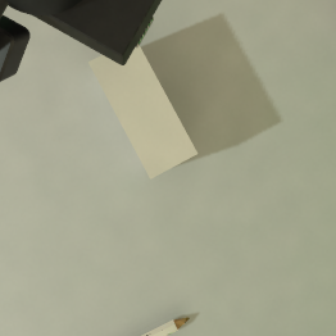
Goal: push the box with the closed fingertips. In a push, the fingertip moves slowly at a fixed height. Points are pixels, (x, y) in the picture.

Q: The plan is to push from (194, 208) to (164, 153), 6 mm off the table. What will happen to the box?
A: It slides along with almost no turn.
